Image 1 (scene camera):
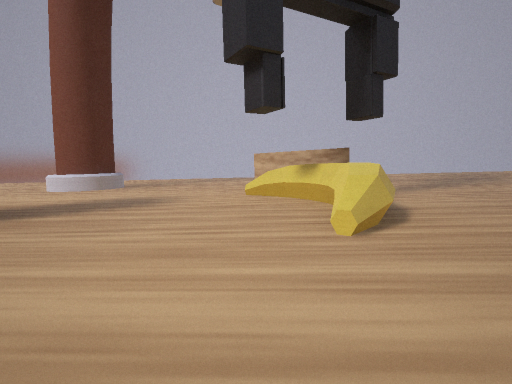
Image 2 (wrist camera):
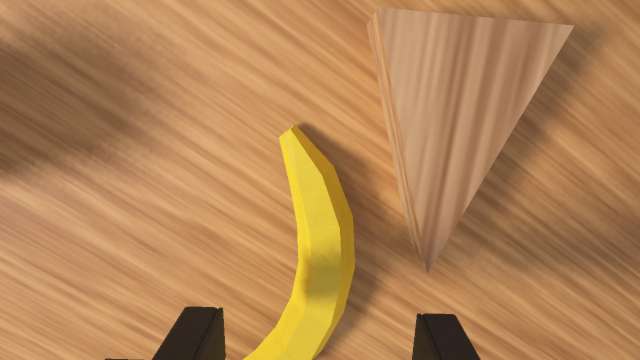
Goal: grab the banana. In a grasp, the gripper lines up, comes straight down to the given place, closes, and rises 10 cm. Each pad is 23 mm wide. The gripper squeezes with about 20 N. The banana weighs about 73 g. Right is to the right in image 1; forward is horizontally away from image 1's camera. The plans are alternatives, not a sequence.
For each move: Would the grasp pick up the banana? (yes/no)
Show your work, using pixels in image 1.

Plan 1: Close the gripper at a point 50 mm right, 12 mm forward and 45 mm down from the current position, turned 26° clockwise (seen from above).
Open fingertips: (335, 180) and (433, 177)
Their height above the table: 13 mm
Way in: a finger hits the banana at (336, 163).
Answer: no

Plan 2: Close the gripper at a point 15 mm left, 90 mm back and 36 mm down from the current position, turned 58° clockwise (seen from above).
Open fingertips: (248, 173) and (440, 170)
Their height above the table: 22 mm
Way in: clear.
Between the pads: nothing. They close 1 mm short of it.
Answer: no

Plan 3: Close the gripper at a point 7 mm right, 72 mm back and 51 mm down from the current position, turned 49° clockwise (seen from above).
Open fingertips: (290, 201) and (463, 203)
Their height above the table: 7 mm
Way in: clear.
The fingers overlap it by 18 mm from their tips.
Width at the pads: 28 mm
Once gripped, the pads press on it about 5° from head-on.
Weight: about 73 g
Center of mass: (323, 185), 50 mm horizontally from the middle of where it's gripped
The pads can hold that.
Answer: yes

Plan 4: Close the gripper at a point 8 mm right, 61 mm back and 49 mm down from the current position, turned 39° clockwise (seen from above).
Open fingertips: (287, 195) and (444, 193)
Their height above the table: 10 mm
Way in: clear.
The fingers overlap it by 15 mm from their tips.
Width at the pads: 28 mm
Once gripped, the pads press on it head-on.
Weight: about 73 g
Center of mass: (323, 185), 45 mm horizontally from the middle of where it's gripped
The pads can hold that.
Answer: yes

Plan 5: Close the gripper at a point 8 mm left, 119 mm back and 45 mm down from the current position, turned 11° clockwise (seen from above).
Open fingertips: (260, 210) and (463, 194)
Their height above the table: 13 mm
Way in: clear.
Between the pads: nothing. They close 7 mm to the side of it.
Answer: no
